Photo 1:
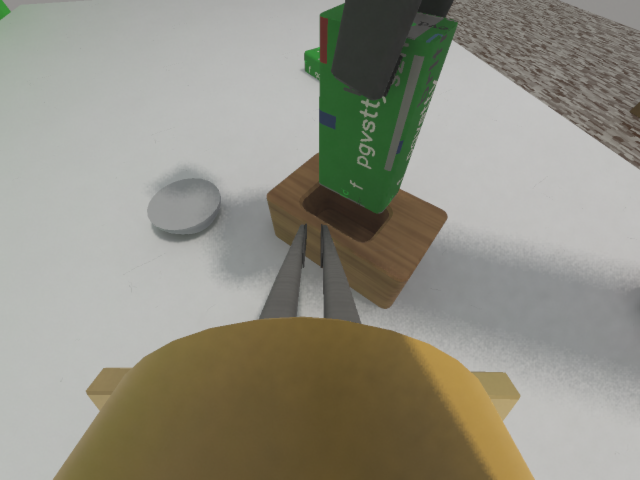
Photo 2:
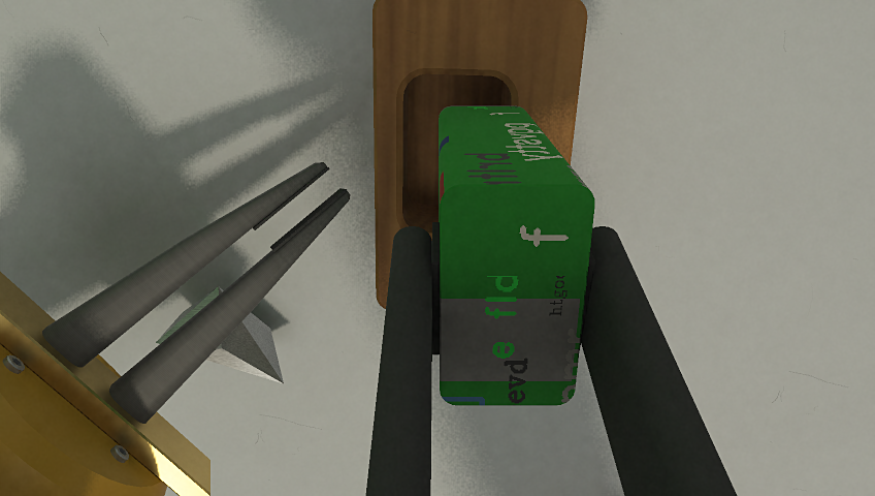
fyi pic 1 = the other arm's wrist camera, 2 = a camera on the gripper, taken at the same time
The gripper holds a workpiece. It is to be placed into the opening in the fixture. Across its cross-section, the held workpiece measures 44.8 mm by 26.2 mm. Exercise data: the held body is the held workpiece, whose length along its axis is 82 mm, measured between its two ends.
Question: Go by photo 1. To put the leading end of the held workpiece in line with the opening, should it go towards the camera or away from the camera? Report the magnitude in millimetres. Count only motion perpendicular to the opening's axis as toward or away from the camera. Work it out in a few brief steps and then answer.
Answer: Photo 1: leading end at (358, 186), opening at (345, 206)
Photo 2: leading end at (481, 180), opening at (455, 159)
Let g be the gap along the axis, d the offset away from photo 1's camera, and s the offset to the right in photo 1
s ≈ 6.2 mm
In photo 1 it looks 13.2 mm out along the axis: 0.67 g + 0.74 d - 0.02 s = 13.2
In photo 2 it looks 7.5 mm across the axis (right is positive): 0.94 d + 0.35 s = 7.5
Solving: g = 13.6 mm, d = 5.7 mm
So: Towards, 5.7 mm

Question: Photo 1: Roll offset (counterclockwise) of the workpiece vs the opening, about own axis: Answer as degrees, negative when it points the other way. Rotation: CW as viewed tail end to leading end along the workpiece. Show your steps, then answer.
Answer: Across its leading end, its midline runs from (328, 171) to (390, 202)
Matched to the opening, that would run from (329, 171) to (390, 202)
So it's rolled about 2° counterclockwise
So: +2

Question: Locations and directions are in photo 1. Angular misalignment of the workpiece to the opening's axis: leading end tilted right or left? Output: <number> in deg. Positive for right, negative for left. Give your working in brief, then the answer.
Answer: Leading end at (358, 186)
50 mm back along its center line: (372, 105)
If it were straight, that would be at (371, 105)
The difference has a component of 0.3 px right
At about 2.2 px/mm, that's 0.3 / 2.2 = 0.1 mm
Its tail end leans asin(0.1 / 50) = 0° that way
So: 0

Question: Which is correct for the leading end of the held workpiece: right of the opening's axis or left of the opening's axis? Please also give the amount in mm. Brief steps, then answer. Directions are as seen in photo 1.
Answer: Leading end at (358, 186), opening at (345, 206)
Gap along the axis ≈ 13.5 mm
Pushed straight in, it lands at (355, 201)
Its miss has a component of 9.4 px right
Scale that way ≈ 1.53 px/mm
Offset = 9.4 / 1.53 = 6.1 mm
So: Right, 6.1 mm

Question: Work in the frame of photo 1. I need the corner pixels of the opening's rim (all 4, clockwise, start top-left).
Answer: (297, 203), (328, 175), (393, 209), (365, 244)

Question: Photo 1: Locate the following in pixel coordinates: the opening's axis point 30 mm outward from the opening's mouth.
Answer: (349, 170)

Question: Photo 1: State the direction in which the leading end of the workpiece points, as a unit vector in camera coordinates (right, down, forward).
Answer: [-0.01, 0.57, 0.82]

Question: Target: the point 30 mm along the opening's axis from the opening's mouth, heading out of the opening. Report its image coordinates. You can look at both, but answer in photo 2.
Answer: (457, 186)

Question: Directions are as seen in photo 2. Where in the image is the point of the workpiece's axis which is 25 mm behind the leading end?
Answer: (487, 206)

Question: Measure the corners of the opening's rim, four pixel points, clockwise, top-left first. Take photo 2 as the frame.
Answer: (402, 74), (513, 77), (501, 237), (402, 234)

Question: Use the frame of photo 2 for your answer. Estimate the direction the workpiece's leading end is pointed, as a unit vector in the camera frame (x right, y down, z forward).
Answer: [0.00, -0.39, 0.92]

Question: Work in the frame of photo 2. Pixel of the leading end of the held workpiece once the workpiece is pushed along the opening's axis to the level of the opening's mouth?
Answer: (478, 169)
